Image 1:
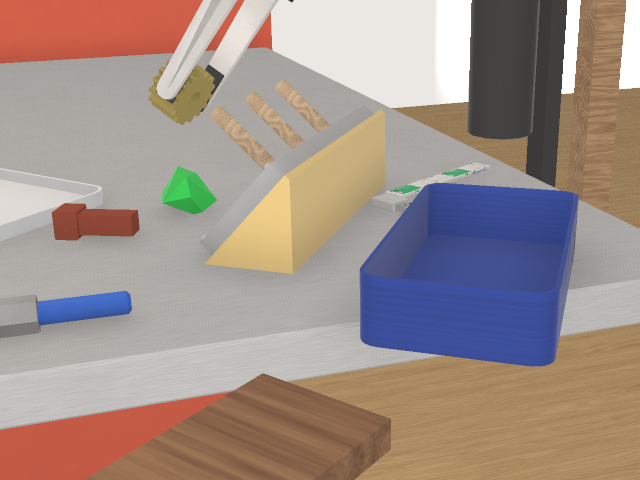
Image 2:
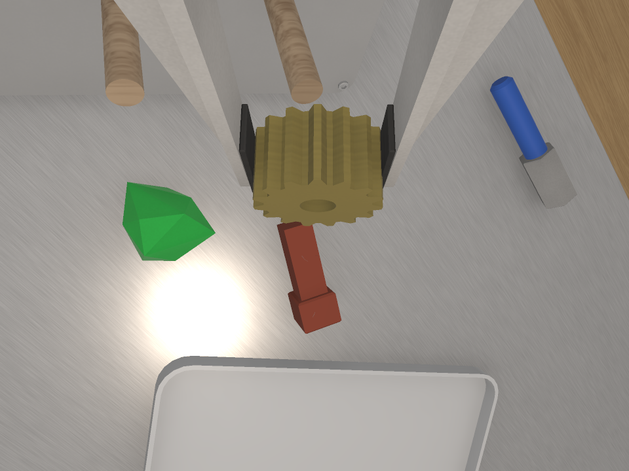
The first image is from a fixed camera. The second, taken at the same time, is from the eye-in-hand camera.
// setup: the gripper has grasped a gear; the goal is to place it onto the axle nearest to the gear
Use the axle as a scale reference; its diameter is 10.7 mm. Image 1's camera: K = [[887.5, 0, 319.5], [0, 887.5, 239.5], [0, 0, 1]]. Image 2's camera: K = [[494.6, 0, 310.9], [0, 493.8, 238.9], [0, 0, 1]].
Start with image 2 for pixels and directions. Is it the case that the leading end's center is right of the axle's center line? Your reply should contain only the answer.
no

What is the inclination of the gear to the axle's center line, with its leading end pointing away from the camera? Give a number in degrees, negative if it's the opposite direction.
-9

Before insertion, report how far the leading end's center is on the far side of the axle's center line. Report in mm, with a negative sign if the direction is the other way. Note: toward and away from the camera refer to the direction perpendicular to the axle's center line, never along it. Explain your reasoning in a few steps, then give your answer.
Image 2: leading end at [318, 138], axle at [307, 92]
Image 1: leading end at [194, 99], axle at [215, 111]
Let g be the gap along the axis, d the offset away from image 2's camera, and s the offset to the right in image 2
s ≈ -1.0 mm
In image 2 it looks 14.6 mm out along the axis: 0.73 g + 0.68 d = 14.6
In image 1 it looks 4.4 mm across the axis (down is positive): 1.0 d + 0.04 s = 4.4
Solving: g = 15.9 mm, d = 4.4 mm
Final answer: 4.4

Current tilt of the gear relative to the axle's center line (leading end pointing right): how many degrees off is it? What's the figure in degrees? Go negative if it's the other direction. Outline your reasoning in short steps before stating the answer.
Leading end at [318, 138]
20 mm back along its center line: [317, 196]
If it were straight, that would be at [333, 188]
The difference has a component of 17.4 px left
At about 3.27 px/mm, that's 17.4 / 3.27 = 5.3 mm
Its rear end leans asin(5.3 / 20) = 15° that way, so its leading end points right
Final answer: 15
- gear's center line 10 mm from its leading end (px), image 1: [183, 91]
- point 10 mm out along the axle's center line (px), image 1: [204, 100]
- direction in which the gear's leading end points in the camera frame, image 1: [0.76, 0.58, -0.29]
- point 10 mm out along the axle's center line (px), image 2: [314, 114]
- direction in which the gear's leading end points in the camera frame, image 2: [0.01, -0.96, 0.29]
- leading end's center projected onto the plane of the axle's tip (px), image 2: [307, 101]
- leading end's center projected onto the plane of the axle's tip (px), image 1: [211, 116]

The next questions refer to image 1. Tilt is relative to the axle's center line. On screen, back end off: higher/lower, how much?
Lower, 8°

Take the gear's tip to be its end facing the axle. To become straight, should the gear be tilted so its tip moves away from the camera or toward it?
It should be tilted so its tip moves away from the camera.

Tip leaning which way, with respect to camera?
Toward the camera.
